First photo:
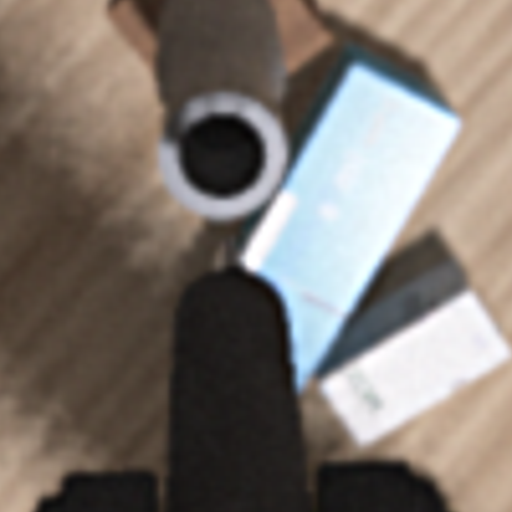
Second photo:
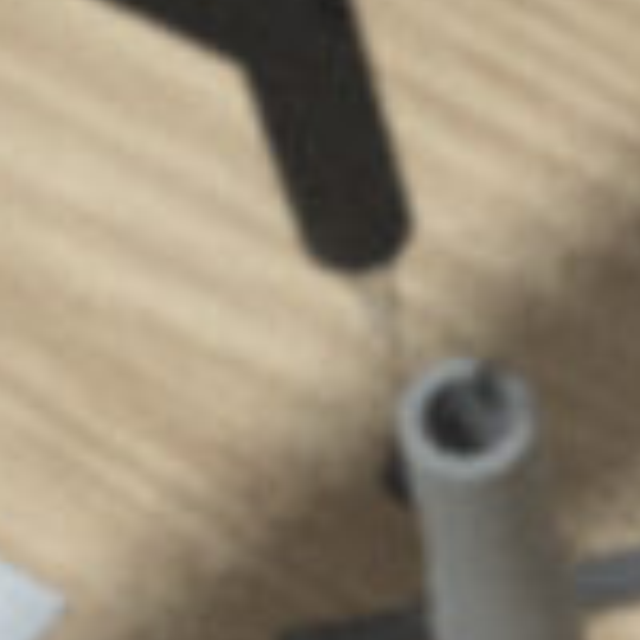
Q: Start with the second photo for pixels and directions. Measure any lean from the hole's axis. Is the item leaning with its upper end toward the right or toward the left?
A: Its upper end is leaning toward the left.

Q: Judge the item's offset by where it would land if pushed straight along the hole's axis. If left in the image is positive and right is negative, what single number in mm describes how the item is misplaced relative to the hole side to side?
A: +6 mm

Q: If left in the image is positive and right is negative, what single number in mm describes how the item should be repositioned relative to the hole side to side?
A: -6 mm

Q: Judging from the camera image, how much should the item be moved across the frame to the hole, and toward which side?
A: 6 mm toward the right
